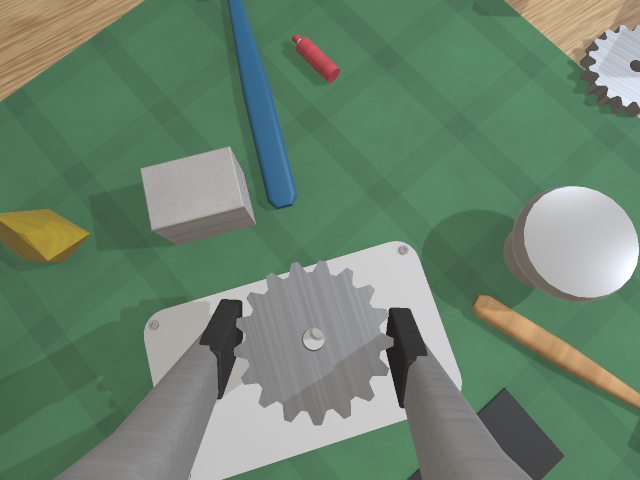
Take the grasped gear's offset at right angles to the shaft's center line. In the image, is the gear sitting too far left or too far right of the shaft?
Left

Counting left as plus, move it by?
-1.1 mm

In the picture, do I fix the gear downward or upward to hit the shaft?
Fix it upward in the picture.

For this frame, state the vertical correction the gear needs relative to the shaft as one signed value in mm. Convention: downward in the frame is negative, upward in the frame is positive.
+1.8 mm

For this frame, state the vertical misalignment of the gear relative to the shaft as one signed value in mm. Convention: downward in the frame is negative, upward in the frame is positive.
-1.8 mm
